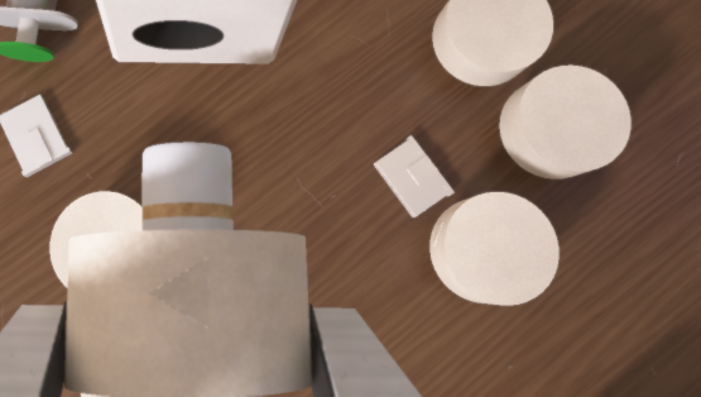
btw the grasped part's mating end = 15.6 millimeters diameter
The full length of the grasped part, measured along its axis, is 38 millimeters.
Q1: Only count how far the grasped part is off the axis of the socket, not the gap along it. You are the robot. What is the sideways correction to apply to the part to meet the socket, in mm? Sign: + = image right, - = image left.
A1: -1.9 mm
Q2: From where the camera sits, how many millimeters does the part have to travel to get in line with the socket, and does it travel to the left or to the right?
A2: 1.9 mm, to the left
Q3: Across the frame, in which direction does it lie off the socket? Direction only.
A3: right
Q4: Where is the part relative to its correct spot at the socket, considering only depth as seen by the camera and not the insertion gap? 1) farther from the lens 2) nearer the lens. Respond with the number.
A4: 1
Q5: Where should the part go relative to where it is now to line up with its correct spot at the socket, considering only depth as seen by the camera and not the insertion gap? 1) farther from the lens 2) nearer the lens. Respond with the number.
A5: 2
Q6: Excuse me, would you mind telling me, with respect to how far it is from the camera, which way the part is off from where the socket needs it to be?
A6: Too far from the camera
